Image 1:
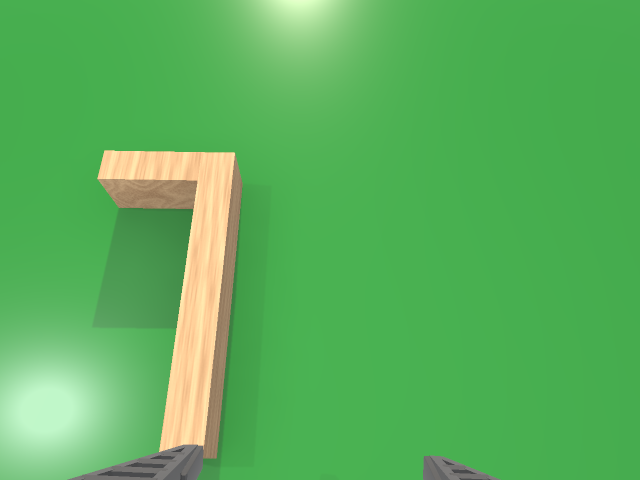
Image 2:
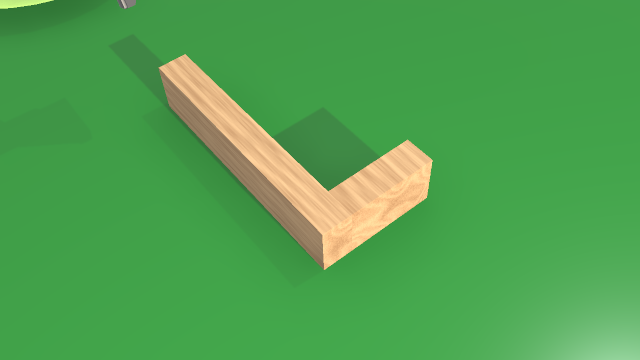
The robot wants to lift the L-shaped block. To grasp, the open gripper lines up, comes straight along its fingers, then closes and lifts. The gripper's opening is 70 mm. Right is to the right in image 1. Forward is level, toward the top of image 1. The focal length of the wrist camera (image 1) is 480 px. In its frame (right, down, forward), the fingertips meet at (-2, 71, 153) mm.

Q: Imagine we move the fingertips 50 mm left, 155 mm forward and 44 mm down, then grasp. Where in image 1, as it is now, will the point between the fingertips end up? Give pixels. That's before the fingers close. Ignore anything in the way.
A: (223, 146)

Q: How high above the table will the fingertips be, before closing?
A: 31 mm

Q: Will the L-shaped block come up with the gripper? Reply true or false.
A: false

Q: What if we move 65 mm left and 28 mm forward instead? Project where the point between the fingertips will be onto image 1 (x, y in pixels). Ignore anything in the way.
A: (123, 371)

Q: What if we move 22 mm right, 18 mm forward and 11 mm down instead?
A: (374, 406)
